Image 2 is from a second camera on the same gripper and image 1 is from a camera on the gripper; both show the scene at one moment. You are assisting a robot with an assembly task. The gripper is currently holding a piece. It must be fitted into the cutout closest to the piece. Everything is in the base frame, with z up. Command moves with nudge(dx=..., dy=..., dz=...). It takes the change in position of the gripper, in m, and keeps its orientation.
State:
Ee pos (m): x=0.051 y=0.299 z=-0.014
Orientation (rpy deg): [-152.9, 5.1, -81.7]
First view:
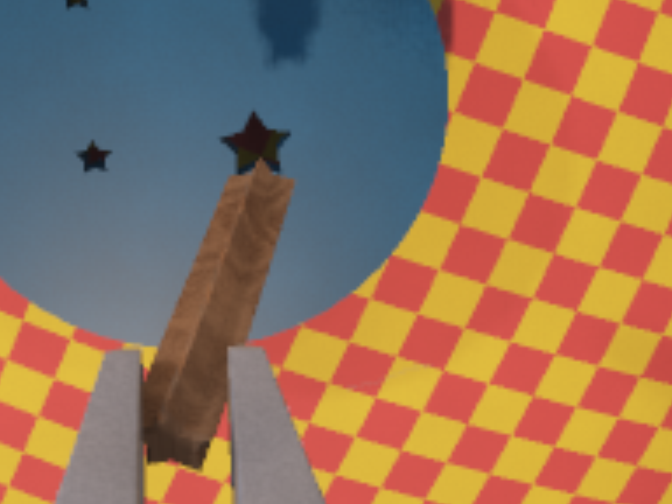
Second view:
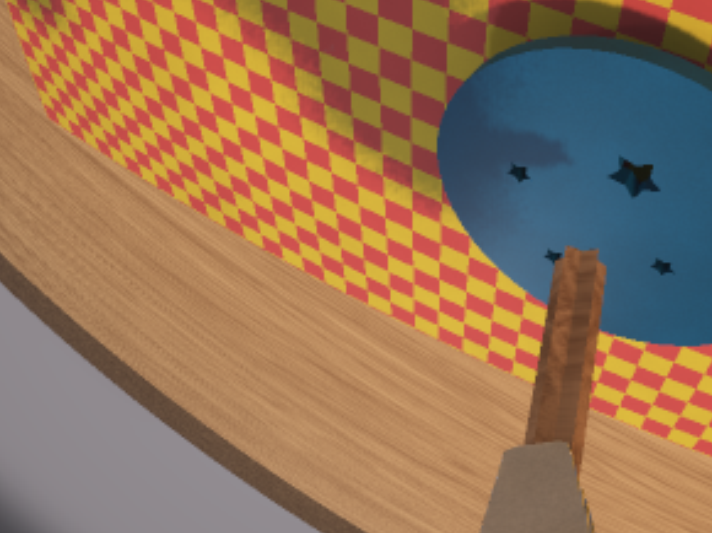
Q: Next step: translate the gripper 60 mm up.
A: nudge(dx=0.000, dy=0.000, dz=0.060)

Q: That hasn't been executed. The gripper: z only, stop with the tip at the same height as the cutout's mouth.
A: nudge(dx=0.000, dy=0.000, dz=-0.027)
